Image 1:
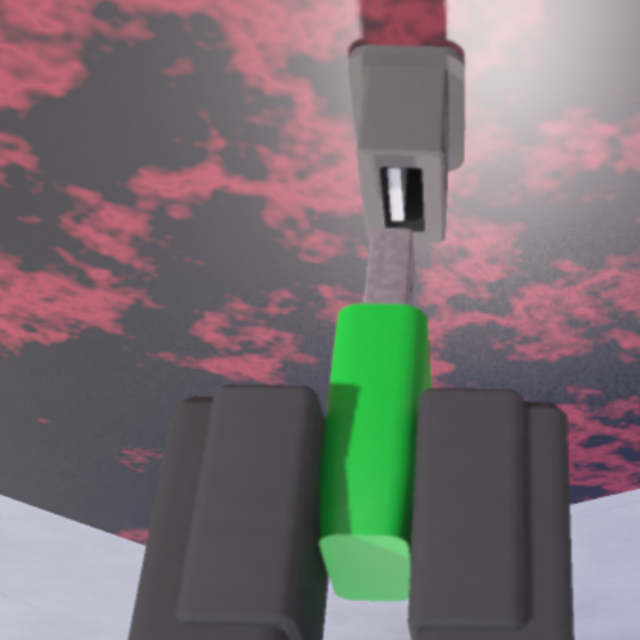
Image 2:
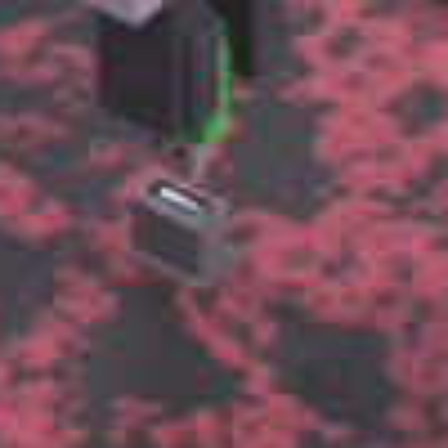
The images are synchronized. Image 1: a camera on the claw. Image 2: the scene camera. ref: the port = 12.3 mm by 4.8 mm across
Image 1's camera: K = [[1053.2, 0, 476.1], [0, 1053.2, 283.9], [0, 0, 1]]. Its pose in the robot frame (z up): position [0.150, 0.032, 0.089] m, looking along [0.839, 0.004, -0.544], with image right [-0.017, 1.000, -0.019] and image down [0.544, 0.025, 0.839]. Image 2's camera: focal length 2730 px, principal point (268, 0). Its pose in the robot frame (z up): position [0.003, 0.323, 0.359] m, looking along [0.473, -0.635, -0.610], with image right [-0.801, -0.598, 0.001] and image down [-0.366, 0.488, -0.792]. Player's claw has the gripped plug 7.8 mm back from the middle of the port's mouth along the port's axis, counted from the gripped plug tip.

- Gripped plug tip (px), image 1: (395, 261)
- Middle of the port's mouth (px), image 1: (403, 201)
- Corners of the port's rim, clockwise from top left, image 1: (379, 166), (422, 167), (425, 232), (385, 231)
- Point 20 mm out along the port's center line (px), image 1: (392, 351)
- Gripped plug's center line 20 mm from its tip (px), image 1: (382, 416)
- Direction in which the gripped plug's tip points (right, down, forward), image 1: [0.02, -0.80, 0.61]
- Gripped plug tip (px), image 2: (174, 163)
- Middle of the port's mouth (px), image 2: (177, 198)
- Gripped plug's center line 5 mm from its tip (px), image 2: (175, 144)
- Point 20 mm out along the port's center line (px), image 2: (175, 117)
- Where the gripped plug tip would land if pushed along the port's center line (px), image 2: (174, 194)
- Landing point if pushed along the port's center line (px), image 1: (399, 206)

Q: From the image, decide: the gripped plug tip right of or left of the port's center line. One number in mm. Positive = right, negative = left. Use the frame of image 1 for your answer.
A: -0.4

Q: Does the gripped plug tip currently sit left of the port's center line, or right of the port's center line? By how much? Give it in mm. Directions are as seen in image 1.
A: Left, 0.4 mm

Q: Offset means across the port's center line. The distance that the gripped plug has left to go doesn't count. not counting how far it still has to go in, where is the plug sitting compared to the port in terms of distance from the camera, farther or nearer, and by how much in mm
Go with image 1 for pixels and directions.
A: farther, 1.1 mm

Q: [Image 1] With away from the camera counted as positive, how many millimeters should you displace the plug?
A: -1.1 mm

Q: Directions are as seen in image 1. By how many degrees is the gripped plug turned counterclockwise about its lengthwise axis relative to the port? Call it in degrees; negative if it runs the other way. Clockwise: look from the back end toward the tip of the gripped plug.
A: 1

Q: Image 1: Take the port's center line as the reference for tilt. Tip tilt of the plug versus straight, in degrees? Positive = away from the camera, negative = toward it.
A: +4°

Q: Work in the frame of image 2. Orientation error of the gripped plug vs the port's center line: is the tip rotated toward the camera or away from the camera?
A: Away

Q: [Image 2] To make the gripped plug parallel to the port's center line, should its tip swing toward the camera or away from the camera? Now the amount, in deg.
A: Toward, 3 degrees
